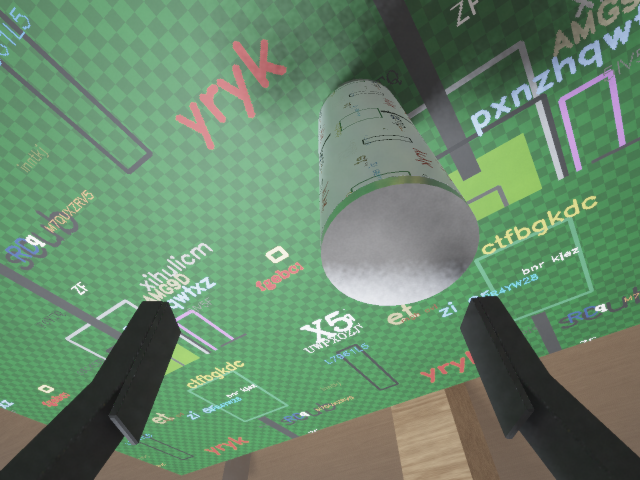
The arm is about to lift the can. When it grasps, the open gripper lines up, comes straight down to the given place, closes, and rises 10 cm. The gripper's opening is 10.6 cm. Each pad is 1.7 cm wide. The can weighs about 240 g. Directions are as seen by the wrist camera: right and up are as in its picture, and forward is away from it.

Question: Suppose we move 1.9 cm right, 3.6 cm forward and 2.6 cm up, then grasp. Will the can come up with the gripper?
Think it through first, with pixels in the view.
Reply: Open fingertips: (248, 245) and (471, 242)
Their height above the table: 9.6 cm
Way in: clear.
The fingers overlap it by 3.8 cm from their tips.
They meet a corner or a slope.
That's too steep for friction to hold.
Answer: No

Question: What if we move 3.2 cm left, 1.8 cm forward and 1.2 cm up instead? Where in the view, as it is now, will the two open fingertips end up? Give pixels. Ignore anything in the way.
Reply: (117, 279) and (370, 275)
